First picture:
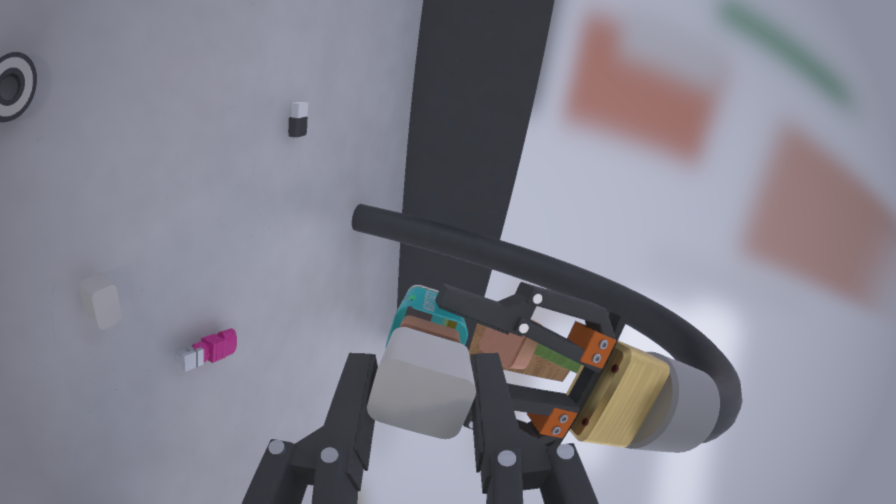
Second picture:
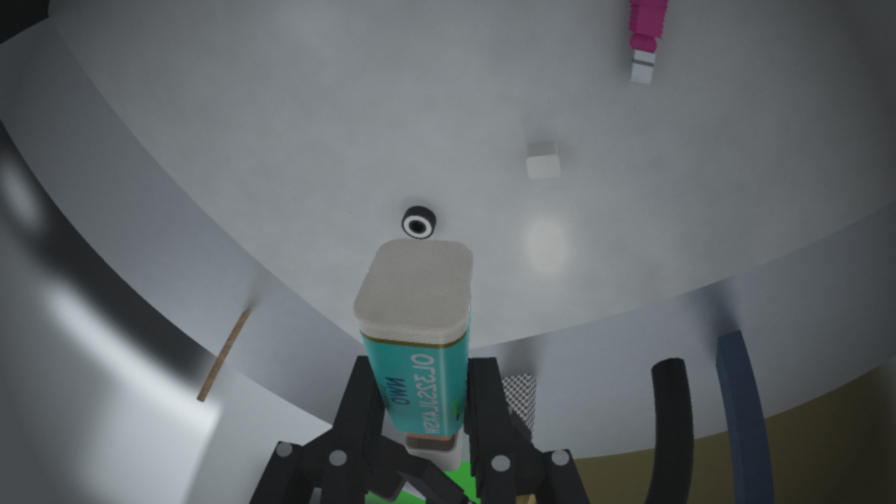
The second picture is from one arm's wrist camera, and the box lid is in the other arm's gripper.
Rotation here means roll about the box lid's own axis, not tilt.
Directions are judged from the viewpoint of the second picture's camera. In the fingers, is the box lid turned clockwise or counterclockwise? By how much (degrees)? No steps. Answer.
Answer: 18° counterclockwise

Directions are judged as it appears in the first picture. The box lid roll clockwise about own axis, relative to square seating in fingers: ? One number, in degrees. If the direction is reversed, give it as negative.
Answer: 18
